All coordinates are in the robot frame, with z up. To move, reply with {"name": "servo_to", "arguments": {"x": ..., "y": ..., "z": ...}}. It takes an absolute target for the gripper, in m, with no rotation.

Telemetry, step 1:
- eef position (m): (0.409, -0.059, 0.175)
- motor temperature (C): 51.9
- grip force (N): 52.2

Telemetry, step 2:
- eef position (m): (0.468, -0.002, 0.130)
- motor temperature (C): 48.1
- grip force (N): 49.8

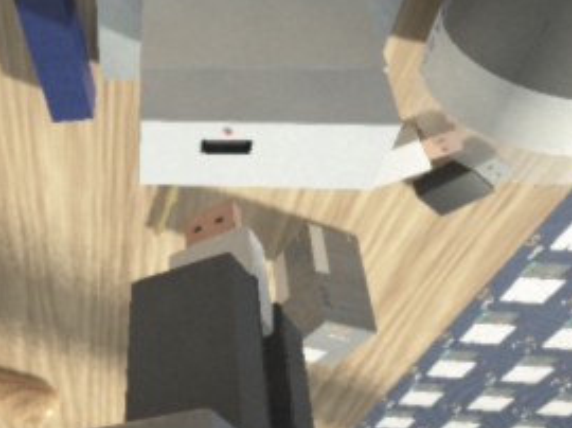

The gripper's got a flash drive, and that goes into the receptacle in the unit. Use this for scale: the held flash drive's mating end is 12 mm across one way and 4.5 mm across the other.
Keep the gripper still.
{"name": "servo_to", "arguments": {"x": 0.468, "y": -0.002, "z": 0.130}}
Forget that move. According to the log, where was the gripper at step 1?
(0.409, -0.059, 0.175)
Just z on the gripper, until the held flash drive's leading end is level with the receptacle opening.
{"name": "servo_to", "arguments": {"x": 0.468, "y": -0.002, "z": 0.109}}
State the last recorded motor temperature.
48.1 C
